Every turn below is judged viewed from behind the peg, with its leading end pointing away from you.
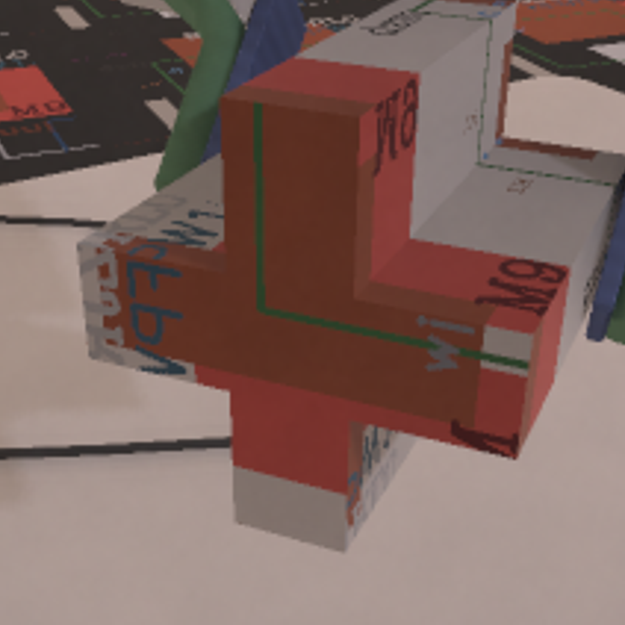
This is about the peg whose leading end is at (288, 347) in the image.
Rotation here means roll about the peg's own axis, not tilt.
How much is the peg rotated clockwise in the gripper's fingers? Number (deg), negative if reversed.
5
